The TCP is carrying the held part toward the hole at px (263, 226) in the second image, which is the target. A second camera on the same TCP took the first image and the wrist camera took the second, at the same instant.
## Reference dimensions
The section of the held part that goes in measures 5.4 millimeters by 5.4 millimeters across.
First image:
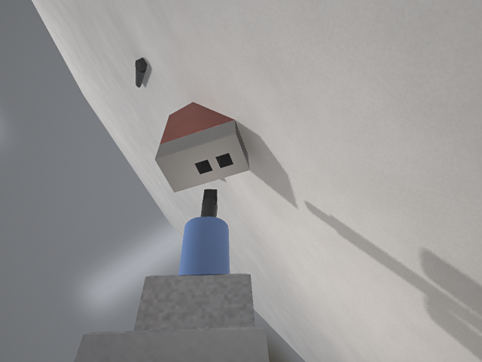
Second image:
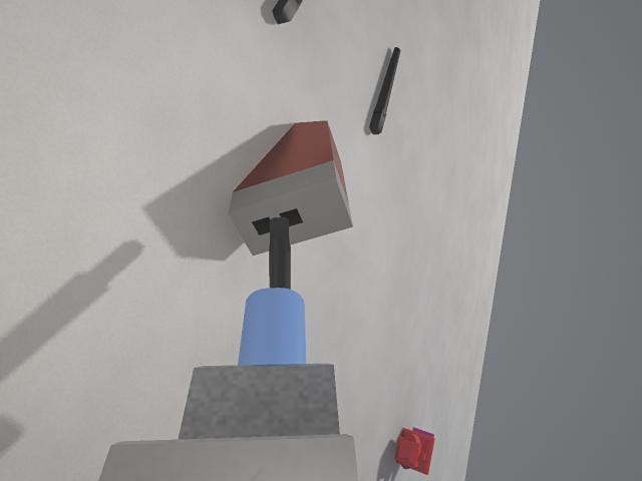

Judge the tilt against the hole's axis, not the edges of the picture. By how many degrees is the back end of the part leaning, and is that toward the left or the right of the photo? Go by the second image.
2°, toward the right.
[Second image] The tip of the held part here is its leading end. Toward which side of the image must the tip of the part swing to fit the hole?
Right
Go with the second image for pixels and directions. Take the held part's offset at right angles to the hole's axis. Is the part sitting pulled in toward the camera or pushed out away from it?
Pulled in toward the camera, 10 mm.
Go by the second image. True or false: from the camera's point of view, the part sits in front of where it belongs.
True
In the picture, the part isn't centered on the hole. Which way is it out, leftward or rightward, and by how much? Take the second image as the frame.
Rightward, 5 mm
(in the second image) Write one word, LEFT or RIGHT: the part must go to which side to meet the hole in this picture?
LEFT
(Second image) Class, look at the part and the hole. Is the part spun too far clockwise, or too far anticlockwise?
clockwise
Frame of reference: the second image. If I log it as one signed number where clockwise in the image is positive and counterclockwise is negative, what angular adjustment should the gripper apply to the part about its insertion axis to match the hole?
-20°
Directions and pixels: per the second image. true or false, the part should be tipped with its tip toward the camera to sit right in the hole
false
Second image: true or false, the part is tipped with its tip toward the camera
true
